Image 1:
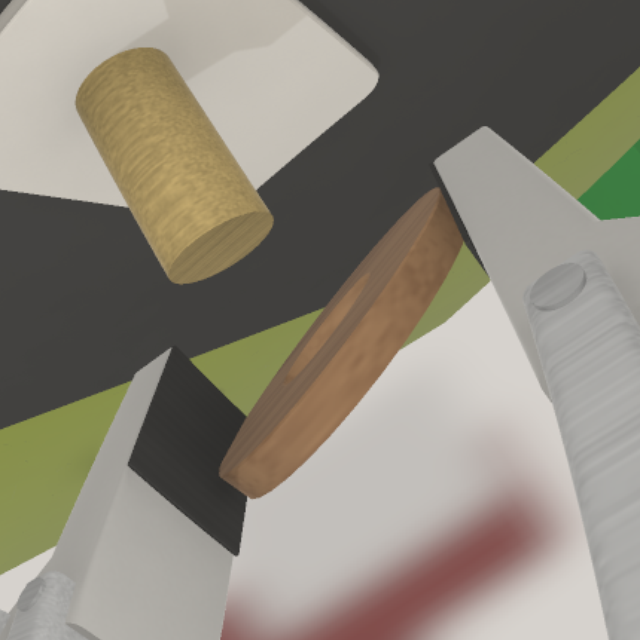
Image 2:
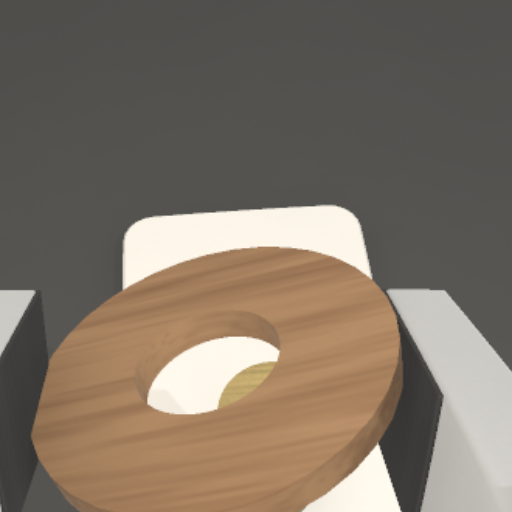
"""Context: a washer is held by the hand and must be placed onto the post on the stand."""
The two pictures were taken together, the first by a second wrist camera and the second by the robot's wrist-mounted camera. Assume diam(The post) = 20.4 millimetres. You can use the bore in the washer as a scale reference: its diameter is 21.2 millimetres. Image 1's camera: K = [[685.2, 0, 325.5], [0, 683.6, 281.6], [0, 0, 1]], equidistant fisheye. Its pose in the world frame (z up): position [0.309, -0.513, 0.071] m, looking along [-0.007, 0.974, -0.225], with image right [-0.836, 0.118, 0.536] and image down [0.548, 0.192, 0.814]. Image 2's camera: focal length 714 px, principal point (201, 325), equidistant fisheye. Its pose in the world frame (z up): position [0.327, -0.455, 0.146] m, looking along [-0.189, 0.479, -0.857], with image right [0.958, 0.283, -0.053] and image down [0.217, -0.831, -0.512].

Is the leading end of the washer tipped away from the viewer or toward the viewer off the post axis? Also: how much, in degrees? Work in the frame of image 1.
14.9 degrees toward
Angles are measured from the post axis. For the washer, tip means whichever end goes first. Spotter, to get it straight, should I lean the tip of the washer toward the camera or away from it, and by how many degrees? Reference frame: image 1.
Away from the camera, 14.9°
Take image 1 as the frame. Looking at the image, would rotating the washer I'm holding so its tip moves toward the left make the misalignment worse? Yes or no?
Yes
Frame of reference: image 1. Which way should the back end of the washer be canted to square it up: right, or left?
It should be canted left.
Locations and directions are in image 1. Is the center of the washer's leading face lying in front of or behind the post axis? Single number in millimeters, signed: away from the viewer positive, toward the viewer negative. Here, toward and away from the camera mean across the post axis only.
-8.3
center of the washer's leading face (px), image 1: (325, 328)
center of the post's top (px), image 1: (221, 249)
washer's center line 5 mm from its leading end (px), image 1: (352, 349)
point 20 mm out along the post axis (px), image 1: (283, 348)
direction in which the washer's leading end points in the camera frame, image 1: [-0.79, -0.61, -0.06]
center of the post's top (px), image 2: (275, 412)
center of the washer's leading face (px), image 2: (216, 385)
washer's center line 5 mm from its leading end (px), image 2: (206, 360)
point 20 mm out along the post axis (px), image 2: (280, 358)
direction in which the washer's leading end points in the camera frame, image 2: [0.29, 0.76, 0.59]
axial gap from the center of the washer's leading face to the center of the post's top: 22.4 mm
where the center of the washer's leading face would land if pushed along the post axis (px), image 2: (221, 442)
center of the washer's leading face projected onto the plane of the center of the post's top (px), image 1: (249, 210)
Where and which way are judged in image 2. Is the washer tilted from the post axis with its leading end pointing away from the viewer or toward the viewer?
toward
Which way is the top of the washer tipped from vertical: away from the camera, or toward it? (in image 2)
away
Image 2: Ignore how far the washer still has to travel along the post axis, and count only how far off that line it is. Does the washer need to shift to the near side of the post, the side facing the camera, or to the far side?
far
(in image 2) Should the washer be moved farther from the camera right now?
Yes
